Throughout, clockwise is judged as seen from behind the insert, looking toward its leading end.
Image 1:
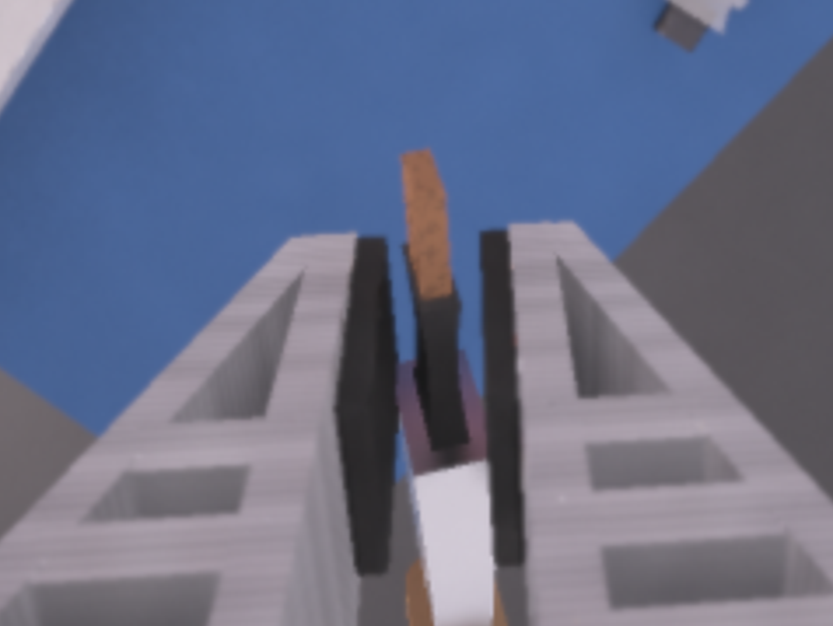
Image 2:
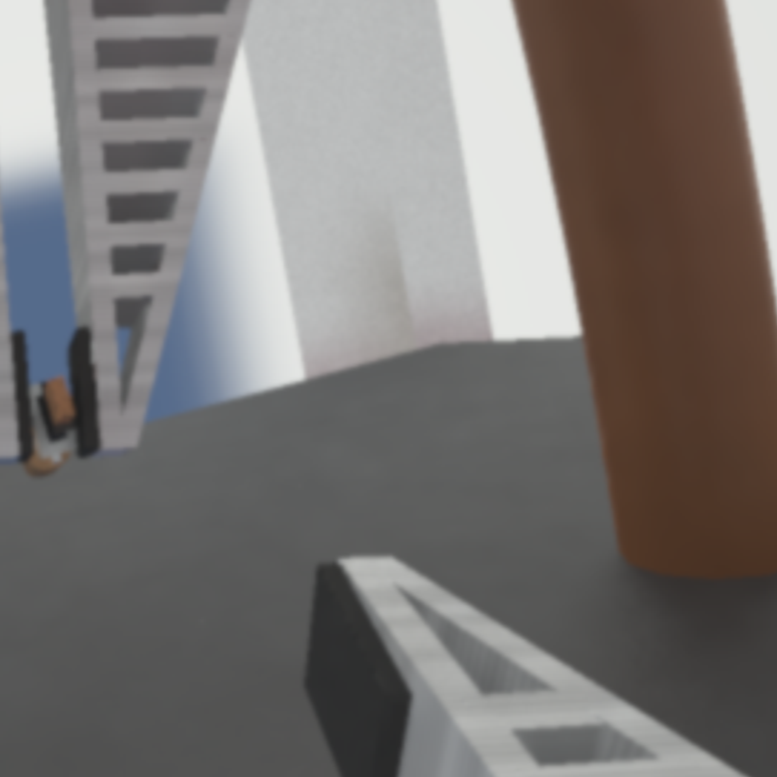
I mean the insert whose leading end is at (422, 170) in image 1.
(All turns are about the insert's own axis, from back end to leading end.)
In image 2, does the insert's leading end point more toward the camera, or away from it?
toward
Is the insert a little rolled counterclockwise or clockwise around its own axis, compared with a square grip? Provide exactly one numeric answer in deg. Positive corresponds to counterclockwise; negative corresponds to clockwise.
-12.3
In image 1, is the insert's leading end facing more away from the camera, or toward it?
toward
